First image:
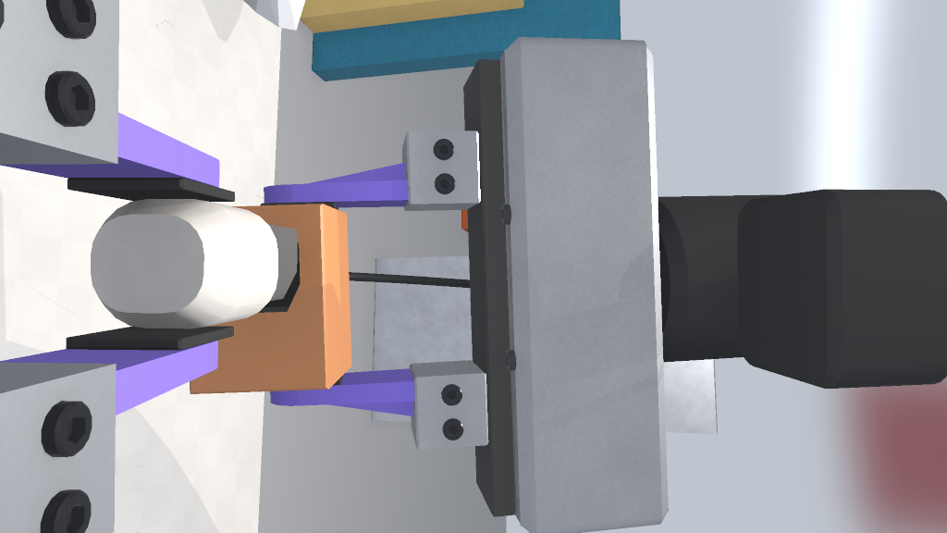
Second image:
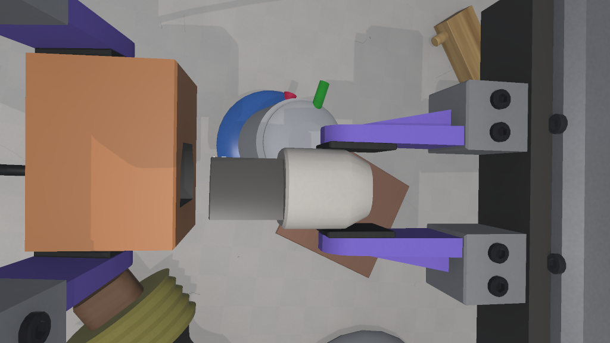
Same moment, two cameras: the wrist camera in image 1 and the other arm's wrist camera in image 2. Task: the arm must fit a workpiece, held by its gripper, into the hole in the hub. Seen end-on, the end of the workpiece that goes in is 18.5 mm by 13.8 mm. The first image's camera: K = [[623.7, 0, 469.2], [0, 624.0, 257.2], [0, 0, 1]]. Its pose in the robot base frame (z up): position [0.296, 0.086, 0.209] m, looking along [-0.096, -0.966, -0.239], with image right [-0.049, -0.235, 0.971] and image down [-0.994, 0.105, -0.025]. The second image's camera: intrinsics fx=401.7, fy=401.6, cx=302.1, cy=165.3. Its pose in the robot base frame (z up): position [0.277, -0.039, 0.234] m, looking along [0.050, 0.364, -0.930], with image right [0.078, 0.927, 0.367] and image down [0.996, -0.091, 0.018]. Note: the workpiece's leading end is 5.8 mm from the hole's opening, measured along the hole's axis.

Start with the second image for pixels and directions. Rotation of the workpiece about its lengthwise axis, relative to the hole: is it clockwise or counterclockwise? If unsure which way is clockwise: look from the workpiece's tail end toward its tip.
clockwise
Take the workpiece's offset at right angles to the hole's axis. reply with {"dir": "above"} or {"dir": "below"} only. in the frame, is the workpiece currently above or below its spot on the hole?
{"dir": "below"}
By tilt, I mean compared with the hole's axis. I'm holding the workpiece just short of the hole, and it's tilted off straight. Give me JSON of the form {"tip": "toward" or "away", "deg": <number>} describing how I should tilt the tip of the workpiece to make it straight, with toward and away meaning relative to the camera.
{"tip": "away", "deg": 3}
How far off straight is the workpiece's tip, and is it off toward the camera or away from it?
3°, toward the camera
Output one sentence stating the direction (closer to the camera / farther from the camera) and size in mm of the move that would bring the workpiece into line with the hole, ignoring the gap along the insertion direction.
Move it 1 mm farther from the camera.
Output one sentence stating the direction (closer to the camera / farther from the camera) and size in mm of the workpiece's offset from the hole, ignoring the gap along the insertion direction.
The workpiece is 1 mm closer to the camera.
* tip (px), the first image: (251, 264)
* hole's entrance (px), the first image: (254, 278)
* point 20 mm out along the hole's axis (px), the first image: (217, 282)
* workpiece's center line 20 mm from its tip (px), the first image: (205, 263)
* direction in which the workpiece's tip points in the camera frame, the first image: [0.04, 0.01, 1.00]
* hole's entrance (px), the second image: (187, 173)
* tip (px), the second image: (211, 186)
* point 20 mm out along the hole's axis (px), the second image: (270, 174)
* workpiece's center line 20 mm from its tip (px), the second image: (293, 187)
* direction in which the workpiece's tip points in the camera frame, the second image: [-0.98, -0.02, -0.18]
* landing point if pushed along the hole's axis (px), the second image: (186, 186)
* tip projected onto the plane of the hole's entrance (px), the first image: (261, 263)
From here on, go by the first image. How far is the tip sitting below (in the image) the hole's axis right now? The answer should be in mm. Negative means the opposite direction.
-3
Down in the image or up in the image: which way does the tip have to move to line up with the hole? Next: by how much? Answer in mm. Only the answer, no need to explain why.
3 mm down
